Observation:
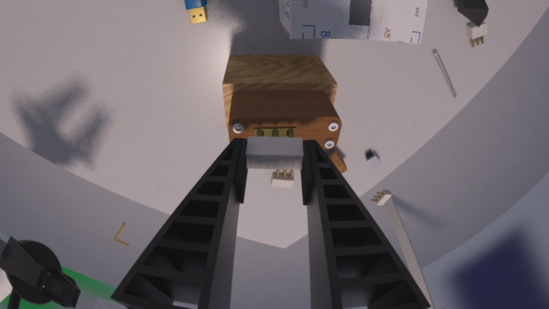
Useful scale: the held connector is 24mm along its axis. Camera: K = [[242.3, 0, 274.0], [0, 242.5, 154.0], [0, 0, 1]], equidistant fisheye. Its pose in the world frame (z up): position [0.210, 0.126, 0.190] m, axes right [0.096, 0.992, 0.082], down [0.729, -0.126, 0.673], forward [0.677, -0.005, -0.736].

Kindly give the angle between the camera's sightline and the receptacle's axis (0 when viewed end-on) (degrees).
38

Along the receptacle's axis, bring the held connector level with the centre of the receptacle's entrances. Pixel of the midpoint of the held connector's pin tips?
(274, 126)

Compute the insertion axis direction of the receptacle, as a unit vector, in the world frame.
[0.00, 0.00, -1.00]

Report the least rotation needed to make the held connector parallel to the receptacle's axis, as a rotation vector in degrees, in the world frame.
[-6, 0, 0]

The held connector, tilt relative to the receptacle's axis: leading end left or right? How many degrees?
6° right

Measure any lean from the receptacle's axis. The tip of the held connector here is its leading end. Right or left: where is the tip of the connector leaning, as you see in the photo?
right

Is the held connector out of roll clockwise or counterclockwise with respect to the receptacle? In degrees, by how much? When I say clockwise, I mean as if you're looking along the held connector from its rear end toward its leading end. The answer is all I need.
1° counterclockwise

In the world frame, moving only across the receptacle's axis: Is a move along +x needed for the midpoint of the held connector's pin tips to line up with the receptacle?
yes

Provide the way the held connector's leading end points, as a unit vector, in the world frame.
[0.01, 0.10, -0.99]

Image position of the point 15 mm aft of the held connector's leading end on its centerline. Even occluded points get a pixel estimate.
(274, 148)

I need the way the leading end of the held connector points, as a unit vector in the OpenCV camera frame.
[0.02, -0.68, 0.74]

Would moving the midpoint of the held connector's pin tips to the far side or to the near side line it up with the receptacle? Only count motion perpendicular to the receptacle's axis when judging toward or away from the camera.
far side

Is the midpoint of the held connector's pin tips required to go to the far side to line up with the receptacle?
yes

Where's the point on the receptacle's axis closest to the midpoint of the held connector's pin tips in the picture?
(275, 136)

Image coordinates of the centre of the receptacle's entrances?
(275, 133)

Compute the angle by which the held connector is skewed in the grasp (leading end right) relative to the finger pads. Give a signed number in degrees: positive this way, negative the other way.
0

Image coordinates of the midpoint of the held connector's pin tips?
(275, 129)
